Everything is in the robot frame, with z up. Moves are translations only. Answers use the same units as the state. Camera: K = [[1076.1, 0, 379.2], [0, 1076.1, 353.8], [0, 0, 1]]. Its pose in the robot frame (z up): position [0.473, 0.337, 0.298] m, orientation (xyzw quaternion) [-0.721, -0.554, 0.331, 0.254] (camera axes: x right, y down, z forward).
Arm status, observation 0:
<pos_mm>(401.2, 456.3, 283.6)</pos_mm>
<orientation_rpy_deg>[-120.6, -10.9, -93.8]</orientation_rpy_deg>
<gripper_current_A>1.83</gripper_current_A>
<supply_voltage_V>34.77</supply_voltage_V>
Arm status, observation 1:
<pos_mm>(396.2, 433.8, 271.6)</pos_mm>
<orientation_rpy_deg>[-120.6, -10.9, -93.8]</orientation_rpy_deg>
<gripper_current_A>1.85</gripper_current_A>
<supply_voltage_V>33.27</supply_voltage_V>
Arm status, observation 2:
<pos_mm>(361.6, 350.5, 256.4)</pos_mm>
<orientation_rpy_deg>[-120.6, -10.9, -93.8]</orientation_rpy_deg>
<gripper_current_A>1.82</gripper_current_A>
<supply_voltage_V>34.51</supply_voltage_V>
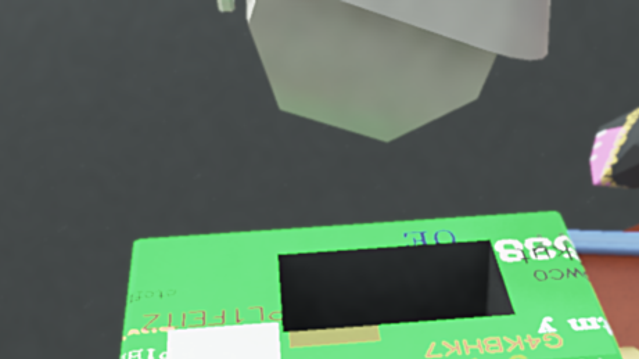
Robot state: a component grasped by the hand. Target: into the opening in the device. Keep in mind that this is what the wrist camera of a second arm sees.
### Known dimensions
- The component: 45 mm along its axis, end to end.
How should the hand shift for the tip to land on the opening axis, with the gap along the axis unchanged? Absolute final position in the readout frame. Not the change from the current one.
(366.6, 356.5, 255.2)
